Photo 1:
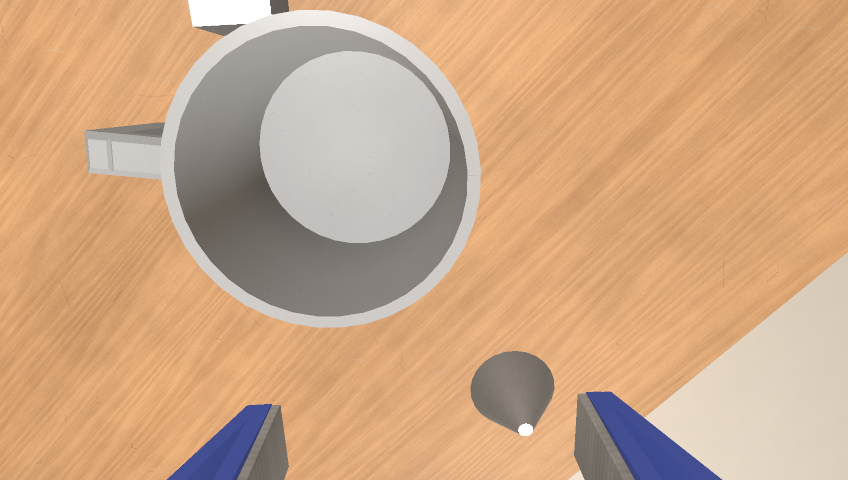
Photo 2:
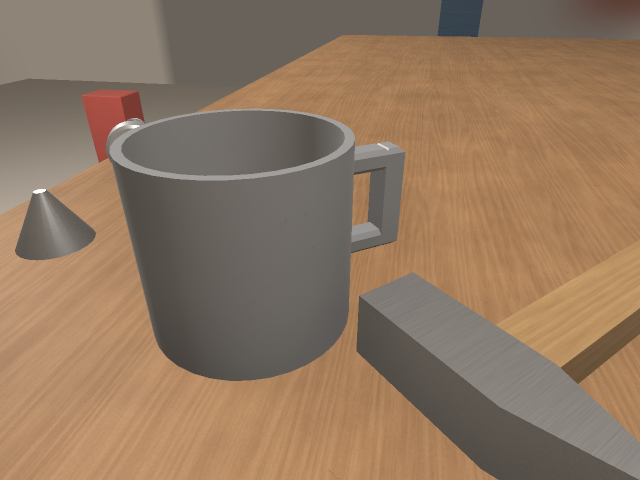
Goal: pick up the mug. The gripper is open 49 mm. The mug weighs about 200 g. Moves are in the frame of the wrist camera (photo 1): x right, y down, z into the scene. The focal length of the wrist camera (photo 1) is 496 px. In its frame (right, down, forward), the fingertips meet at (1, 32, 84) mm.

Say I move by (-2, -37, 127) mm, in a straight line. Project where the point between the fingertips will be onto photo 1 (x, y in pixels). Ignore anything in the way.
(422, 227)

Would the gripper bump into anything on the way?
Yes.
